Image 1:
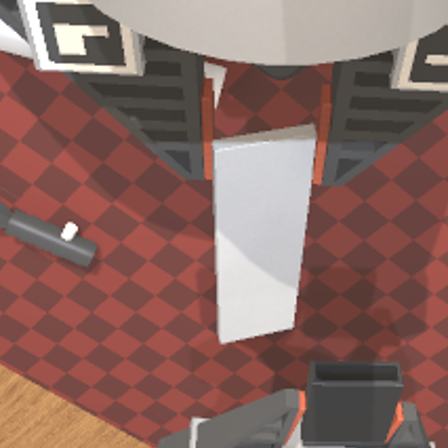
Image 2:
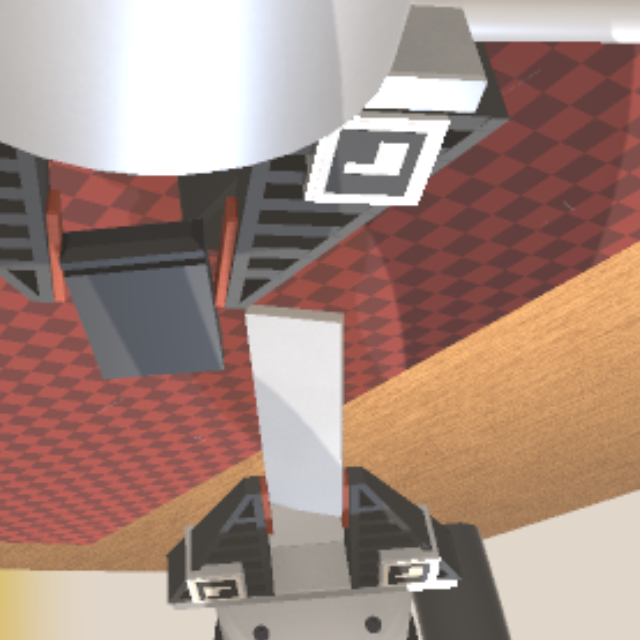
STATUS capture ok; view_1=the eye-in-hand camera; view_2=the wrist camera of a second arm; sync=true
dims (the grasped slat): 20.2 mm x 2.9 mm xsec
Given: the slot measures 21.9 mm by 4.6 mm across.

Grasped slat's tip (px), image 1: (255, 331)
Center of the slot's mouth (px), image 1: (356, 372)
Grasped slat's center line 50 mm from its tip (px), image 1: (260, 226)
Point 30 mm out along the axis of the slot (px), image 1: (372, 307)
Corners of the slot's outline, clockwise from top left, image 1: (315, 364), (396, 365), (398, 380), (316, 379)
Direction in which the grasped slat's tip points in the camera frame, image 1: [-0.06, 0.62, 0.78]
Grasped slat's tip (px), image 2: (293, 312)
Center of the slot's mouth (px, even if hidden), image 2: (164, 361)
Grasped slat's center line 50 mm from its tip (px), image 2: (302, 446)
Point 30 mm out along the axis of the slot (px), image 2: (183, 432)
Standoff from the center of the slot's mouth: 0.0019 m
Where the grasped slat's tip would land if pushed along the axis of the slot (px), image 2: (293, 307)
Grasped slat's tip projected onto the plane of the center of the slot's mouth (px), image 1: (255, 335)
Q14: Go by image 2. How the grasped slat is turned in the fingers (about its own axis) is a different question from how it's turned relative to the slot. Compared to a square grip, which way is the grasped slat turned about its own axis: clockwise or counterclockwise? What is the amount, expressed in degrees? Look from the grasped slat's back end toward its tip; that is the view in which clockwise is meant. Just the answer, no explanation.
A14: Counterclockwise, 16 degrees
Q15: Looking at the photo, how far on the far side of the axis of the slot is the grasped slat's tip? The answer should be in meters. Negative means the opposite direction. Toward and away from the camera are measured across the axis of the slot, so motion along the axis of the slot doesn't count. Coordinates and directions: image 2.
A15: 0.0084
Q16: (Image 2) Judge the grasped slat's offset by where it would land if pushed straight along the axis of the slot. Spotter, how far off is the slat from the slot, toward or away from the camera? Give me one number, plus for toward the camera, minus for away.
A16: -8.4 mm
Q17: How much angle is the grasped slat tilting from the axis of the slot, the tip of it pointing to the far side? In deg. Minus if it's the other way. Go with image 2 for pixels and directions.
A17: 6
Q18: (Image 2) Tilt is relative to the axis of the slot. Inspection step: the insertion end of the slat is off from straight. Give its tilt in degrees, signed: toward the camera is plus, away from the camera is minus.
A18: -6°
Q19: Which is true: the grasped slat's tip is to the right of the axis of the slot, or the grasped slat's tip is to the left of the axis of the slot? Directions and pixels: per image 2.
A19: Right
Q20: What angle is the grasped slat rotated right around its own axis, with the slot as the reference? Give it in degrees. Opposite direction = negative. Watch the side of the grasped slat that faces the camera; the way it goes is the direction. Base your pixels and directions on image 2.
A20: -15
